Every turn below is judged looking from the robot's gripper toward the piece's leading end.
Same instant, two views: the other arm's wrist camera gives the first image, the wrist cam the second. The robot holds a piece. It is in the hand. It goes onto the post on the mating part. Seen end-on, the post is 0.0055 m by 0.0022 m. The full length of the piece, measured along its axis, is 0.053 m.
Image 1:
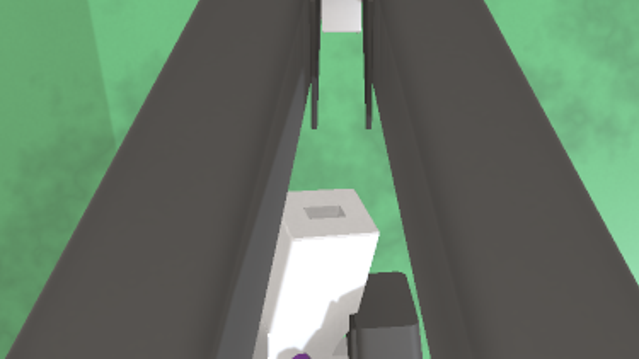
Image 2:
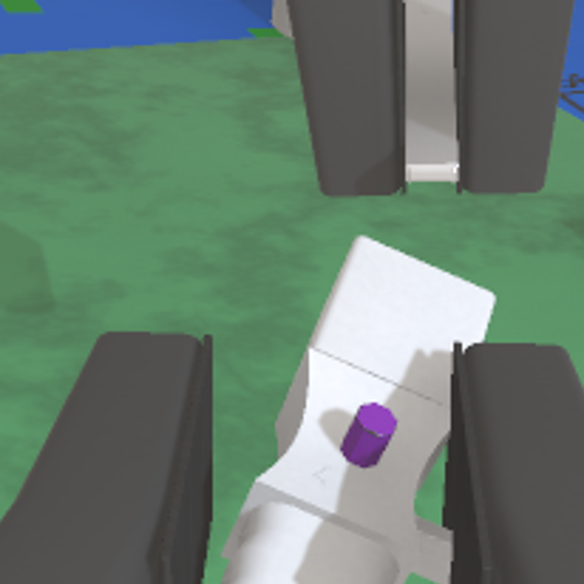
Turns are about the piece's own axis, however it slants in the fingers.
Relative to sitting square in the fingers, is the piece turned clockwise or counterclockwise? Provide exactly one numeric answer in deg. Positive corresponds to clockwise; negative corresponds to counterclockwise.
18
